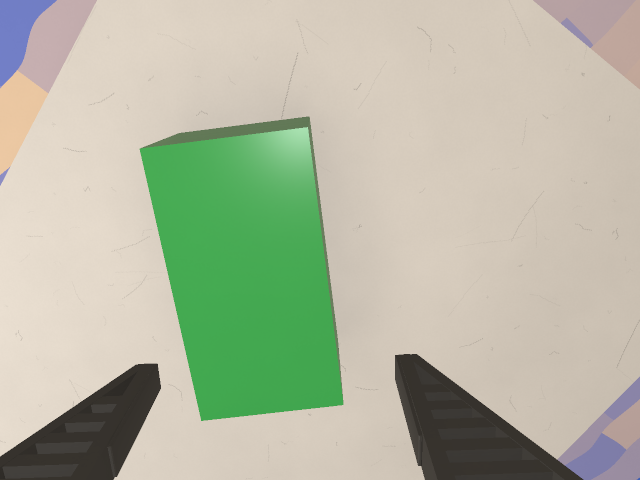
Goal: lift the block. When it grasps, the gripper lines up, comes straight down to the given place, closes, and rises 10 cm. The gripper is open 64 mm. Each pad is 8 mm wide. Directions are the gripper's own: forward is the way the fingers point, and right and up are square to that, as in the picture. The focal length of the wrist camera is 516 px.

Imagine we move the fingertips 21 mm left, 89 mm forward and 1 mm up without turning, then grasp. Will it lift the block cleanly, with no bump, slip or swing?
No.

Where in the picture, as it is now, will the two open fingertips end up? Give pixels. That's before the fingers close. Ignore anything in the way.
(169, 263) and (316, 258)

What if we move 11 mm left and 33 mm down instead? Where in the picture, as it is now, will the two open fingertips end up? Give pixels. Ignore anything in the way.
(136, 477) and (356, 469)

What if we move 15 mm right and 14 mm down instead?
(219, 416) and (448, 408)
